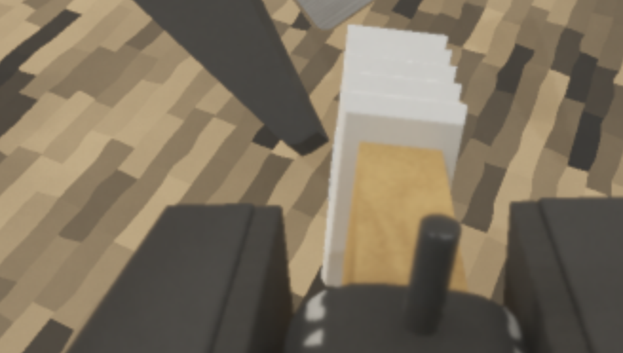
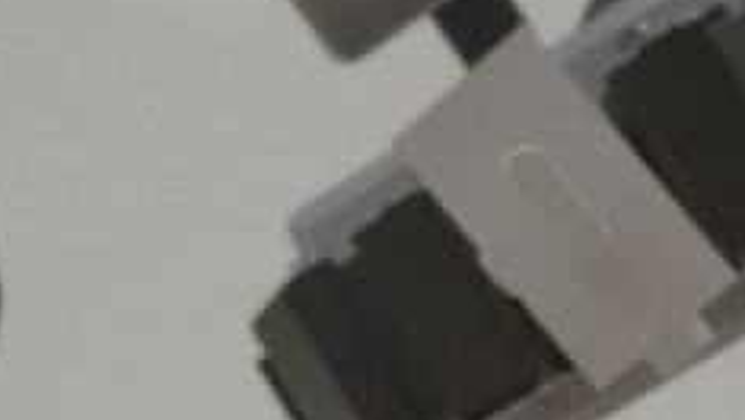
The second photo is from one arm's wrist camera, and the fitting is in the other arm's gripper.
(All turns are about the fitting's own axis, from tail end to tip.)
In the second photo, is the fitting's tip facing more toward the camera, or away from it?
toward

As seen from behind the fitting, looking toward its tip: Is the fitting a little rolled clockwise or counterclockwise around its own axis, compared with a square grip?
clockwise

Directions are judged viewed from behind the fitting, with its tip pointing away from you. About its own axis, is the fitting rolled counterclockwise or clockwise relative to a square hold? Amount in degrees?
clockwise, 9.0 deg
